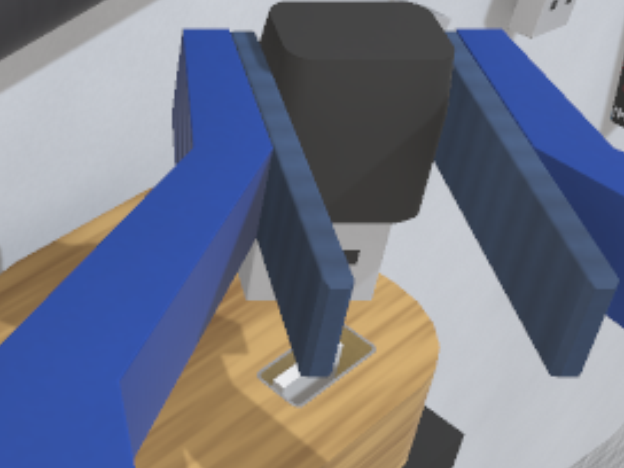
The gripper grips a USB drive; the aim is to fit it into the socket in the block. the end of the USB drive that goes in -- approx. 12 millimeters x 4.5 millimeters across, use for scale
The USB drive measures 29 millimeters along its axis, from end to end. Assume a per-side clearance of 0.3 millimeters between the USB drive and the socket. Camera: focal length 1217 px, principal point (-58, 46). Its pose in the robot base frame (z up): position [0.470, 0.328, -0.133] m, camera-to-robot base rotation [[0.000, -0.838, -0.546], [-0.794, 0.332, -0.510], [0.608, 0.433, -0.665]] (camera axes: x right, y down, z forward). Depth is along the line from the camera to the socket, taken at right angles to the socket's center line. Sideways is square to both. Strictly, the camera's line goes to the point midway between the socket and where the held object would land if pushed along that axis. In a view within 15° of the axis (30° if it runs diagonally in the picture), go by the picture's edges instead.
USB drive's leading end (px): (303, 285)
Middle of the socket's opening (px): (317, 361)
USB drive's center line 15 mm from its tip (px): (330, 163)
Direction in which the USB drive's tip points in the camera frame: [0.00, 0.84, 0.55]
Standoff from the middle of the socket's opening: 12 mm
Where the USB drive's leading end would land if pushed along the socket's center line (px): (283, 374)
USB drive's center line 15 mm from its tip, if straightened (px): (330, 163)
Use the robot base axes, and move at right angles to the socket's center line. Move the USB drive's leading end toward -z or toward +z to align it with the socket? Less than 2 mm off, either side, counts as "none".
none
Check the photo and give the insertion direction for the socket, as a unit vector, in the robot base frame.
[-1.00, 0.00, 0.00]
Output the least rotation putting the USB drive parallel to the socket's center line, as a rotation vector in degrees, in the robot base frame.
[0, 0, 0]
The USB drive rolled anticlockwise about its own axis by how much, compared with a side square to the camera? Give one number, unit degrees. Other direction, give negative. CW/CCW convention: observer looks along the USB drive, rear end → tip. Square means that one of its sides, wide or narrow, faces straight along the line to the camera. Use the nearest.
22
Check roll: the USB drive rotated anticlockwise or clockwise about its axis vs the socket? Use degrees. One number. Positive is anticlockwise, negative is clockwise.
-37
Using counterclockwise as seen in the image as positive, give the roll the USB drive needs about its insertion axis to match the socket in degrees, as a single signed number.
37
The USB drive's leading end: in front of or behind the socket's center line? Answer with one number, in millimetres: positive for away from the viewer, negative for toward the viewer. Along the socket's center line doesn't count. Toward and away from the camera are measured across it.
-3
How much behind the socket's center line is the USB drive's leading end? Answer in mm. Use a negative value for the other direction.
-3
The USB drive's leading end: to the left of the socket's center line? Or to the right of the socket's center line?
Left
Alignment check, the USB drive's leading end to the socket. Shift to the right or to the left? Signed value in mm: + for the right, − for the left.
3
